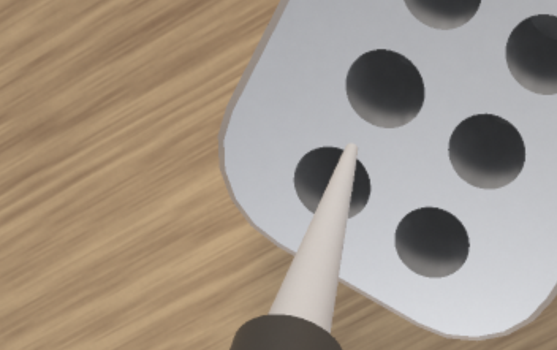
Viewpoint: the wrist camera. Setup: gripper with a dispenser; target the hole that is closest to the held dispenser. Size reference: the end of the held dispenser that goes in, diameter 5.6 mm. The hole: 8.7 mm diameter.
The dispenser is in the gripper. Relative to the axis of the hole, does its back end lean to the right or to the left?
Left

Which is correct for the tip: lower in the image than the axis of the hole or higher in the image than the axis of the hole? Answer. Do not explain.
Higher

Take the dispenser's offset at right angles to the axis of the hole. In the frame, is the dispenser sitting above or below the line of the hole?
Above

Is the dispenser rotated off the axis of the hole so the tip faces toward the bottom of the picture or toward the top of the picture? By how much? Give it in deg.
Up, 20 degrees

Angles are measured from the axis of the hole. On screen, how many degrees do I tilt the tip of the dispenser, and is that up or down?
20°, down

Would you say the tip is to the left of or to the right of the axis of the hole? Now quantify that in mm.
Right, 1 mm

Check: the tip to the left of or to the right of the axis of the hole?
Right

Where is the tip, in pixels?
(352, 148)

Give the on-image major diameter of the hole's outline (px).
83 px

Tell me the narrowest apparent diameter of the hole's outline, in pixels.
75 px

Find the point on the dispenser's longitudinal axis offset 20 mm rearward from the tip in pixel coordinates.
(309, 290)

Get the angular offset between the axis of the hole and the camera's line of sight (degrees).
18 degrees

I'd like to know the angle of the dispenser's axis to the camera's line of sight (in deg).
38 degrees

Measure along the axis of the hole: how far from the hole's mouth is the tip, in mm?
26 mm

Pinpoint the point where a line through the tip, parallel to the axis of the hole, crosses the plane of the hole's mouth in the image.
(397, 80)

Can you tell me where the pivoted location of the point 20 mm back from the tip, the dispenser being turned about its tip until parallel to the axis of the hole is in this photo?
(304, 218)

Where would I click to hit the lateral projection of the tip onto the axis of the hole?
(337, 158)
